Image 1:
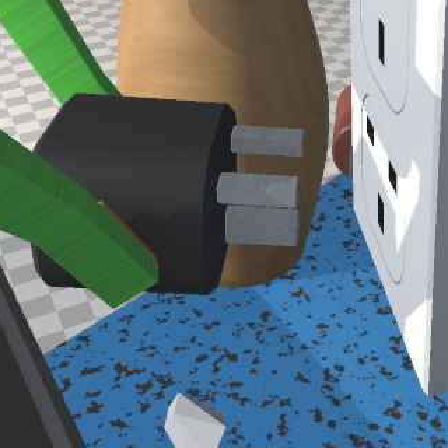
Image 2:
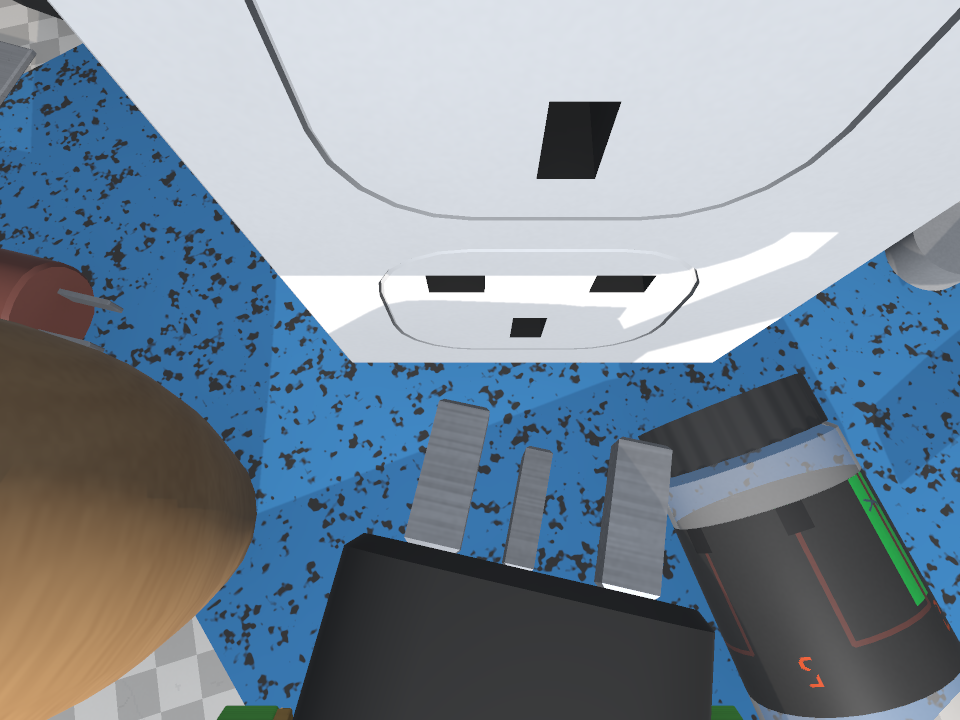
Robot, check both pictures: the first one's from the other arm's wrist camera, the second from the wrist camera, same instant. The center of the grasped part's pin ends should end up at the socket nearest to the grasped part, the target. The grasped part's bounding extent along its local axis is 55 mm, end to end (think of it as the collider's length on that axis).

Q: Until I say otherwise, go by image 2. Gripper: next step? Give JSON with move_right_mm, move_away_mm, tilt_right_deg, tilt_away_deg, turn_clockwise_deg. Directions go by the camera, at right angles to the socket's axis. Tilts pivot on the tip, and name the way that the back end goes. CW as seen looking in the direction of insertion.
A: {"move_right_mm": -1.0, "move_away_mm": -0.5, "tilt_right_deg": 12, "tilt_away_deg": 6, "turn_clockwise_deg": 0}
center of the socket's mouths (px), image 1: (380, 187)
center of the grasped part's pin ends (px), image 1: (300, 201)
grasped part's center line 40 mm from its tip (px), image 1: (125, 190)
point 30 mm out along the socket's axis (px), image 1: (254, 203)
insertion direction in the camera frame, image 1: [0.97, -0.12, 0.20]
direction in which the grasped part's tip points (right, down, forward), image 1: [1.00, 0.07, 0.06]
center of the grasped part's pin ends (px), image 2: (543, 441)
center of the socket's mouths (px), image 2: (531, 311)
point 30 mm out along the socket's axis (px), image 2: (538, 519)
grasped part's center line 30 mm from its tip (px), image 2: (500, 683)
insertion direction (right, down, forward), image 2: [0.00, -0.96, 0.28]
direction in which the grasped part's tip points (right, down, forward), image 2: [0.21, -0.91, 0.36]
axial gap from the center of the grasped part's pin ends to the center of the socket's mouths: 19.6 mm
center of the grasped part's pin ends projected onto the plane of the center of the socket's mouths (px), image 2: (538, 311)
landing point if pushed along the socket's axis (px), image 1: (381, 191)
